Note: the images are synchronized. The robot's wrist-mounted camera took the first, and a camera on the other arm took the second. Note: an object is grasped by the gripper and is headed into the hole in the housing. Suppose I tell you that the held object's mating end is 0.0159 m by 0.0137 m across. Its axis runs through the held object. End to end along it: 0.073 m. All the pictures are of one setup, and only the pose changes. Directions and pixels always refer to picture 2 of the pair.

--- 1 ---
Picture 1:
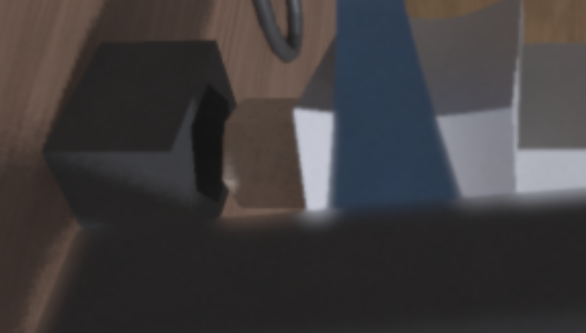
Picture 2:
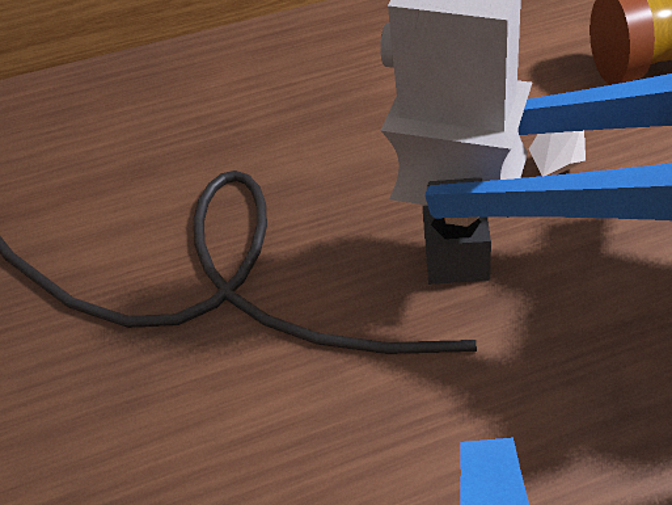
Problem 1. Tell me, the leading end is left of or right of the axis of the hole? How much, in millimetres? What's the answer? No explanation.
right, 1.9 mm

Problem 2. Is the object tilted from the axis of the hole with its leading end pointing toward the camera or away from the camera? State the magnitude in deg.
0°

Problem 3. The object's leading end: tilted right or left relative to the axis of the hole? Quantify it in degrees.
0°

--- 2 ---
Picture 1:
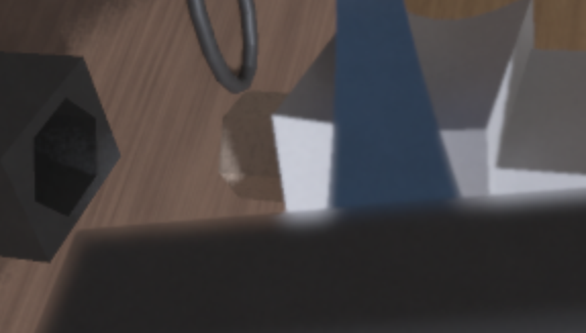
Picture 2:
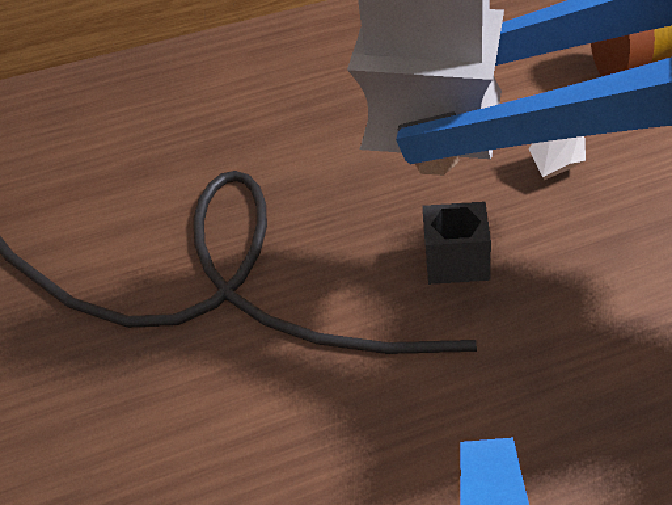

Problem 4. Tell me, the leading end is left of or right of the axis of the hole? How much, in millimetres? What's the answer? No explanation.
left, 6.2 mm

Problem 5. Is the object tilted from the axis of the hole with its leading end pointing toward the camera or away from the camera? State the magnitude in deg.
away, 1°

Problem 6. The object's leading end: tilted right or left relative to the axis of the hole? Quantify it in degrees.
0°

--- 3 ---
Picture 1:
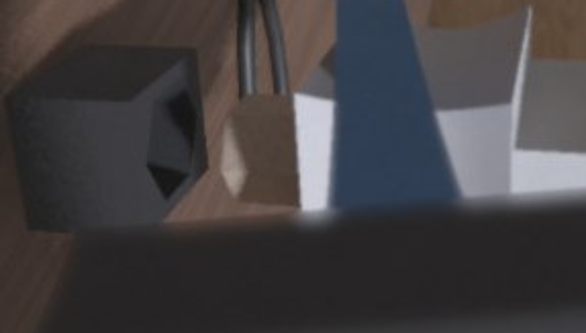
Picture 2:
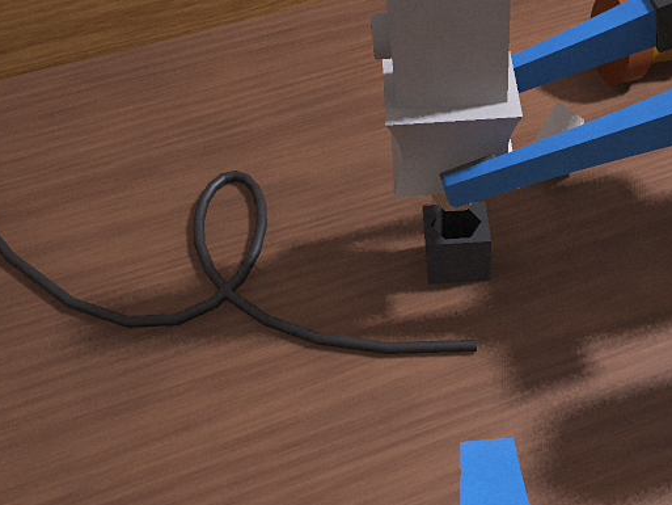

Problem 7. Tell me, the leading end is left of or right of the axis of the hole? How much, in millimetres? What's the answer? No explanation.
left, 0.2 mm

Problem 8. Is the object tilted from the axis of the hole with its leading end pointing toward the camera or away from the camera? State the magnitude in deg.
0°

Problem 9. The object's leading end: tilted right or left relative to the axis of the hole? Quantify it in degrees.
0°
